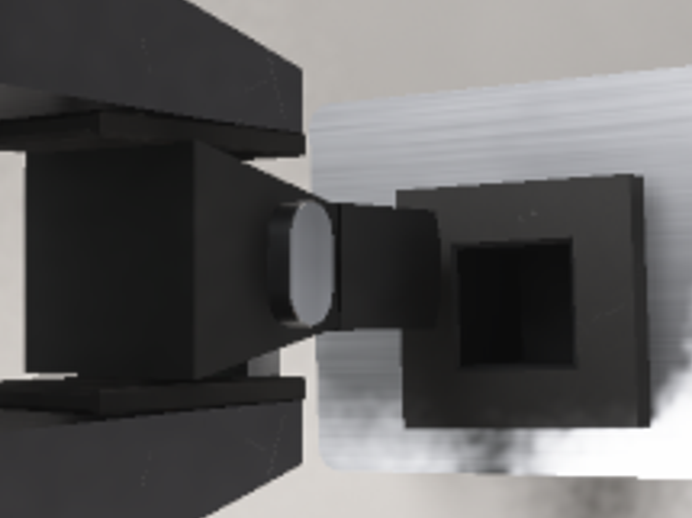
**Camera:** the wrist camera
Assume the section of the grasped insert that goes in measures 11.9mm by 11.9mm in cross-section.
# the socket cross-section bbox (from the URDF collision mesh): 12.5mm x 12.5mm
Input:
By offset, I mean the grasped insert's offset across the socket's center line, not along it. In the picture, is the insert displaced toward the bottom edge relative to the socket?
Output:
No
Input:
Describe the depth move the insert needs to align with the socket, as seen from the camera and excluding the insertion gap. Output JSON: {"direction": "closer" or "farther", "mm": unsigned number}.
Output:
{"direction": "closer", "mm": 10}
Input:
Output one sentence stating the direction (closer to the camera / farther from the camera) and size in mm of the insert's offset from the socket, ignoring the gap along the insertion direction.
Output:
The insert is 10 mm farther from the camera.
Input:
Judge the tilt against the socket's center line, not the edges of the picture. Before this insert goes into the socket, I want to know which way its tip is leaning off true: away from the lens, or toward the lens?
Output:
Toward the lens
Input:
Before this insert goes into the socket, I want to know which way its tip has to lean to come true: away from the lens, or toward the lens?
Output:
Away from the lens
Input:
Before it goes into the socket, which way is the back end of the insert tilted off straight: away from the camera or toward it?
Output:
The back end is tilted 8° away from the camera.
